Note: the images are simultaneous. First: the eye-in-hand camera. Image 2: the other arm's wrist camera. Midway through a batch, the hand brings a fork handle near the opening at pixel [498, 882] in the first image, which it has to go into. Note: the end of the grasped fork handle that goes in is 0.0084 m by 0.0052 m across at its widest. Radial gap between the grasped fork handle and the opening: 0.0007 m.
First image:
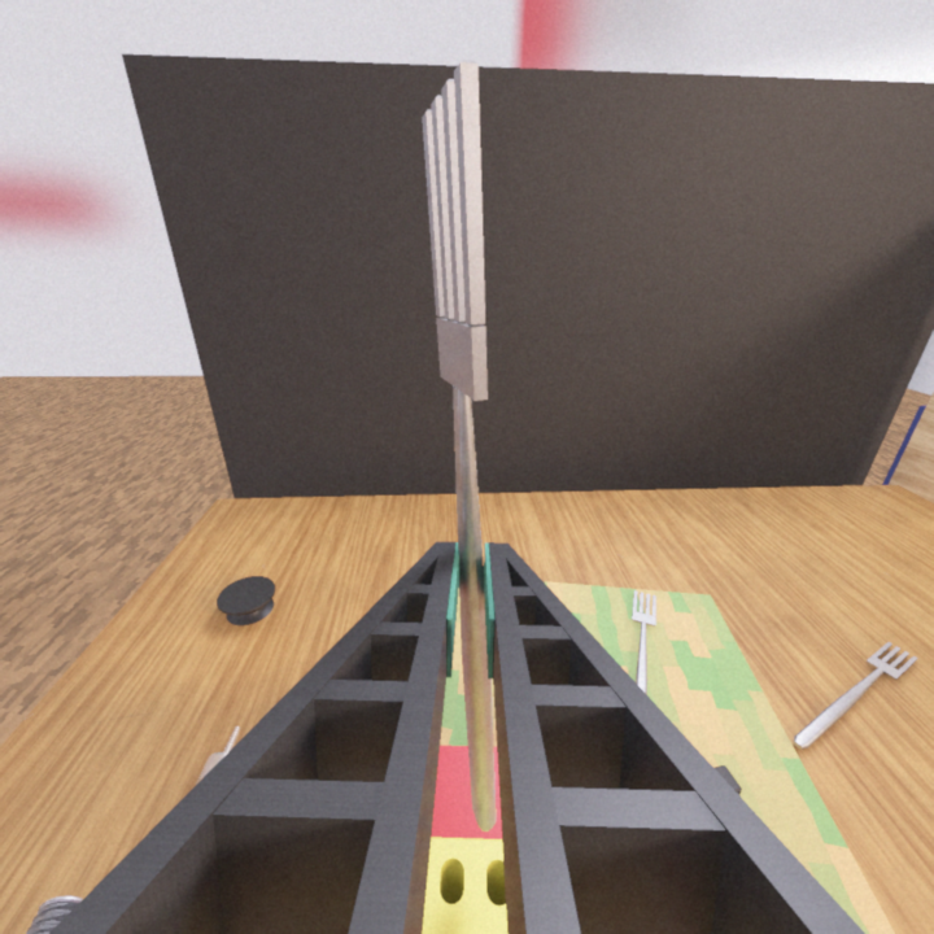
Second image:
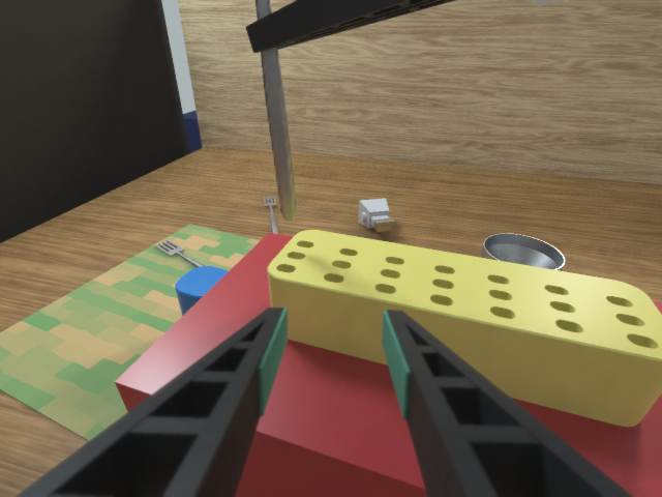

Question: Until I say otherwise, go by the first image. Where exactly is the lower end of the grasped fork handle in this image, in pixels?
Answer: [484, 821]

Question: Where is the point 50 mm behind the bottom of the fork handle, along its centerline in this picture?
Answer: [477, 685]

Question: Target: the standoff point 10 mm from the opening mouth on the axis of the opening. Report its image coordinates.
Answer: [500, 863]

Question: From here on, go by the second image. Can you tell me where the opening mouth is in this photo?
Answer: [305, 244]

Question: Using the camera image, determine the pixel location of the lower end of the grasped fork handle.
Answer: [289, 218]

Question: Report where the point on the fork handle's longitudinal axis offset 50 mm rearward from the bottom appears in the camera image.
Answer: [277, 117]

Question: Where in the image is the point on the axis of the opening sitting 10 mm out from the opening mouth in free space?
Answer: [304, 227]

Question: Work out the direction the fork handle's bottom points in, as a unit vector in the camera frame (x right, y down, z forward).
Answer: [0.05, 0.84, 0.54]

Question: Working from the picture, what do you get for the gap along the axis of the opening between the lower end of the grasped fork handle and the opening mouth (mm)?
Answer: 16.0 mm

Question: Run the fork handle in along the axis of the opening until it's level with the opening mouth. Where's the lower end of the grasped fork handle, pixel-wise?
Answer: [291, 245]

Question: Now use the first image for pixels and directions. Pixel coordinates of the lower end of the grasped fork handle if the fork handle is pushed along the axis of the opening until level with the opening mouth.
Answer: [482, 852]

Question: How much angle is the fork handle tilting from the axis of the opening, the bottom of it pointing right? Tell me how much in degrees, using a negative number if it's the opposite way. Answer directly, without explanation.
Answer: 3.6

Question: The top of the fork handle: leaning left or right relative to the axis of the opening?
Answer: Left

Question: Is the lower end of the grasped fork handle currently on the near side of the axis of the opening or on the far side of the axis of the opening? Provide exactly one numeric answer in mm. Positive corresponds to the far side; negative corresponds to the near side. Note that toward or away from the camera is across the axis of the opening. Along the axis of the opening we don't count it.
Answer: 5.9

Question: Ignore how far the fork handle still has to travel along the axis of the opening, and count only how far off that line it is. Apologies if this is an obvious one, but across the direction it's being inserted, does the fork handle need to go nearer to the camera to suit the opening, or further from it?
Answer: nearer

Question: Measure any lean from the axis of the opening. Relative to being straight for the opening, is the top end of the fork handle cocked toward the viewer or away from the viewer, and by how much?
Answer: Away from the viewer, 2.2°

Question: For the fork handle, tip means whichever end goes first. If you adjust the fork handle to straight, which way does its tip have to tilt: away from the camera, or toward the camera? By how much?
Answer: Away from the camera, 2.2 degrees

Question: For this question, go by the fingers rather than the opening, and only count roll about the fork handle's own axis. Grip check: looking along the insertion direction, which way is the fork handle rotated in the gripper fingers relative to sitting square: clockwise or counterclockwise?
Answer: Counterclockwise

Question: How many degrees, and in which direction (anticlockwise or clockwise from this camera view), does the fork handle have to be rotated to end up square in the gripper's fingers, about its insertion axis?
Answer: 19.4°, clockwise

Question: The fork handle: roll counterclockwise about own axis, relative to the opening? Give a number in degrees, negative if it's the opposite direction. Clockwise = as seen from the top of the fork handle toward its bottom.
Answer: 19.5

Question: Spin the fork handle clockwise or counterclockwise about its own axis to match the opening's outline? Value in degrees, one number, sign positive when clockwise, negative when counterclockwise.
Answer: 19.5

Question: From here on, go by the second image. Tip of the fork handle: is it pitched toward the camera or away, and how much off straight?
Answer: Away, 2.0°

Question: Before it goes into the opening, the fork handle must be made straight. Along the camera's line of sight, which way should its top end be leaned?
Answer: Away from the camera

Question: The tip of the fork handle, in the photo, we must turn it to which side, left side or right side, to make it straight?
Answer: left

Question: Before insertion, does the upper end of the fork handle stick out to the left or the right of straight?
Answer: left
